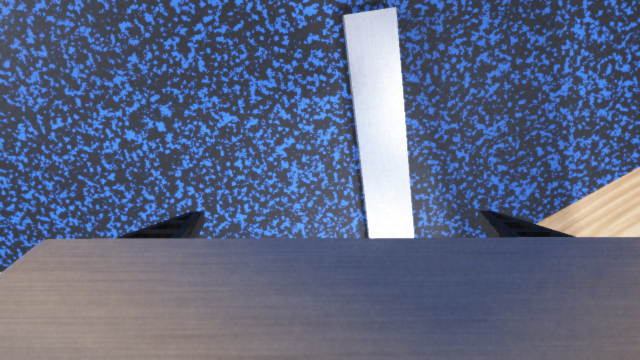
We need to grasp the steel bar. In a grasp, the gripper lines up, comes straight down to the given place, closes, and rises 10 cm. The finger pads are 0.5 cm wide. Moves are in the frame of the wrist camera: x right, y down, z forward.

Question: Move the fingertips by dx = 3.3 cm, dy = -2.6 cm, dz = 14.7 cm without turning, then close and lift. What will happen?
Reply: It's held firmly, and lifts cleanly.
